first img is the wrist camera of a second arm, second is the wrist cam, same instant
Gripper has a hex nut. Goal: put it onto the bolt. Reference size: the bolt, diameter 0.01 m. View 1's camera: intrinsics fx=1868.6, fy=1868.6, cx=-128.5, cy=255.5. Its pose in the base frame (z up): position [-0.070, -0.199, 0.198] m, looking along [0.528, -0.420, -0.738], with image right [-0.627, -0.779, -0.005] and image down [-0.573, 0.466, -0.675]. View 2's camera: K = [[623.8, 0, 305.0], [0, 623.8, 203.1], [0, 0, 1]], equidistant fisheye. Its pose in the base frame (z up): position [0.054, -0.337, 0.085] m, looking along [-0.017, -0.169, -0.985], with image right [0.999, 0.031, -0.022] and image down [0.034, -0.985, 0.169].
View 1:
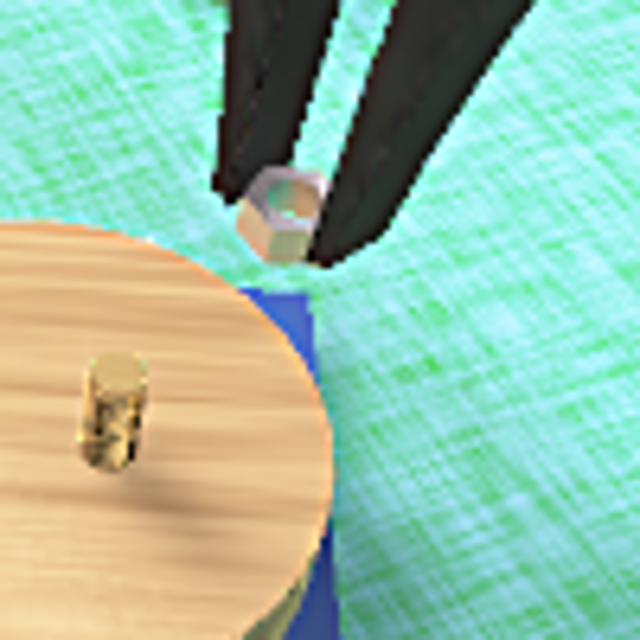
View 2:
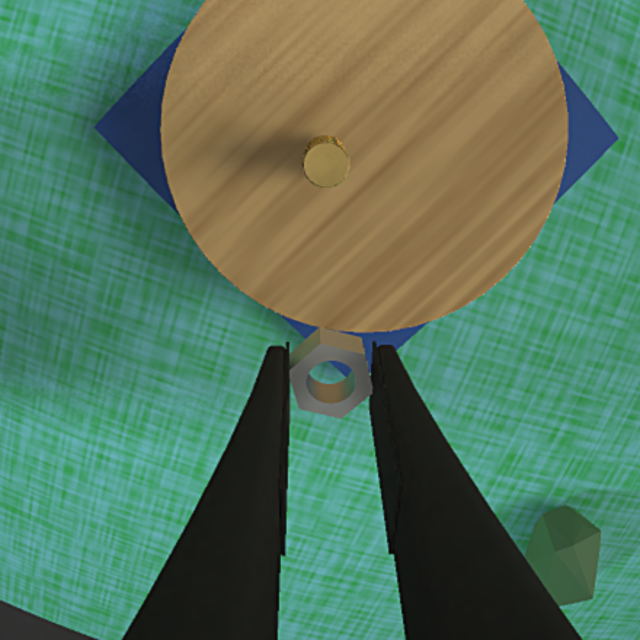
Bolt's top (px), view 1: (118, 371)
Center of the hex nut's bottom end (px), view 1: (288, 234)
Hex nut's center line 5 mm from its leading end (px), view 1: (293, 213)
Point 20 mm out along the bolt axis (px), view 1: (129, 291)
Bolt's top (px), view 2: (326, 164)
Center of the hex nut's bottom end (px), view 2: (329, 363)
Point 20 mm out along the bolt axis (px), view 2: (327, 177)
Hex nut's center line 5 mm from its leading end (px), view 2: (330, 374)
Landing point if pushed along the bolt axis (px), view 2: (329, 359)
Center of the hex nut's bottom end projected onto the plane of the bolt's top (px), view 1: (286, 242)

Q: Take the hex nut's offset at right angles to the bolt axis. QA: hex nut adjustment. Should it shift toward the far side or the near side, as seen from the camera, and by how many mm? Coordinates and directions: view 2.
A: Near side, 43.0 mm

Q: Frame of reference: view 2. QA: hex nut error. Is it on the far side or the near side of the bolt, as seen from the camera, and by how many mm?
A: Far side, 43.0 mm

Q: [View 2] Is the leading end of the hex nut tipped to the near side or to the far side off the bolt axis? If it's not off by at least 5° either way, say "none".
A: none
